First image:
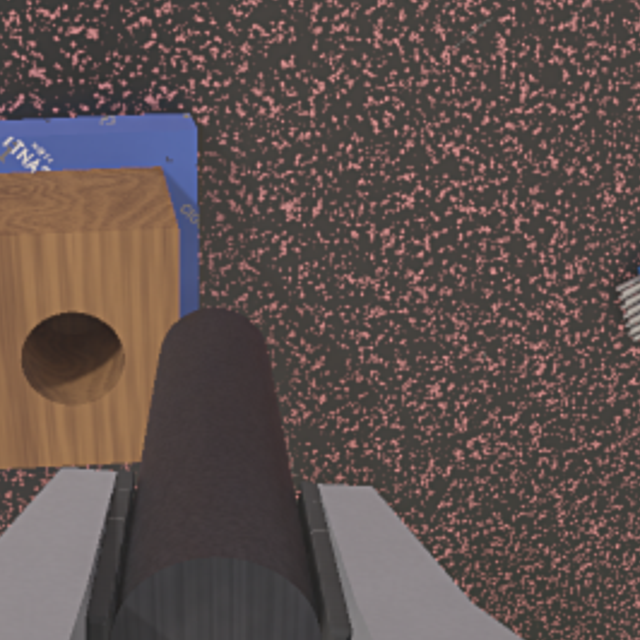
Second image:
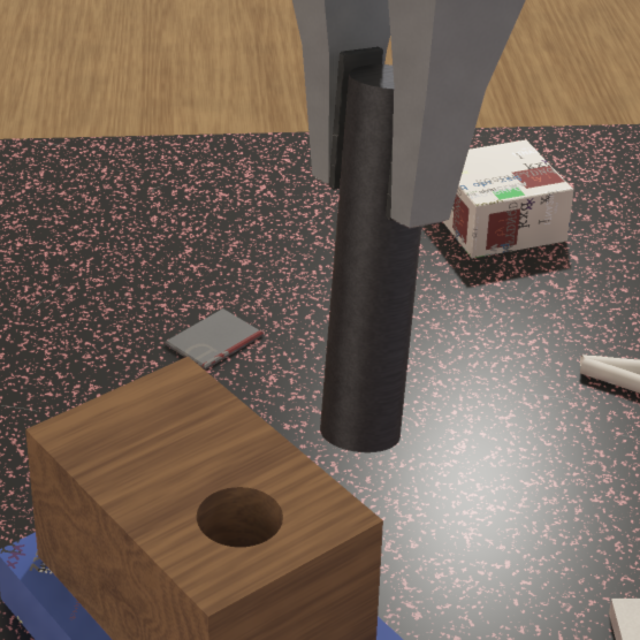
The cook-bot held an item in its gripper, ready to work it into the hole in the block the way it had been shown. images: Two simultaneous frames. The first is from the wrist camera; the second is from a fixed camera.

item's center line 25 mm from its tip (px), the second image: x=368, y=335
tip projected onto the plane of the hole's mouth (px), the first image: x=192, y=281
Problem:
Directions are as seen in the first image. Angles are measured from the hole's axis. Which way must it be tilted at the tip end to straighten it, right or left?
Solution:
left
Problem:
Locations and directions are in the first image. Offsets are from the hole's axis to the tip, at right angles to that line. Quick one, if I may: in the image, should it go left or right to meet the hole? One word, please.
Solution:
left
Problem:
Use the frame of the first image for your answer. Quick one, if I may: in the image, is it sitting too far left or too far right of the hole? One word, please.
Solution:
right
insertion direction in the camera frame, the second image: [0.03, 0.85, 0.52]
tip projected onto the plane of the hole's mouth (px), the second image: x=354, y=546
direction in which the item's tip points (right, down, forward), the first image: [-0.01, -0.24, 0.97]
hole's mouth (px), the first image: x=72, y=359
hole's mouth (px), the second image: x=239, y=516
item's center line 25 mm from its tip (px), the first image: x=214, y=411
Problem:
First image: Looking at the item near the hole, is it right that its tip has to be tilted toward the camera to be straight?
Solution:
Yes
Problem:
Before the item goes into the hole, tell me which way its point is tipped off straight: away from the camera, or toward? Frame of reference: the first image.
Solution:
Away
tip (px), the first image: x=214, y=360
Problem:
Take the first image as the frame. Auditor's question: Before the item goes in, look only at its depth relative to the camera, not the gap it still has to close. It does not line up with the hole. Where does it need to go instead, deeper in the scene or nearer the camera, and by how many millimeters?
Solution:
Deeper in the scene, 14.6 mm
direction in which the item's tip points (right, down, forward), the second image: [-0.04, 0.94, 0.35]
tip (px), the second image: x=360, y=432
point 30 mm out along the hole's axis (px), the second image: x=239, y=424
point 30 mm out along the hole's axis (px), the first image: x=72, y=432
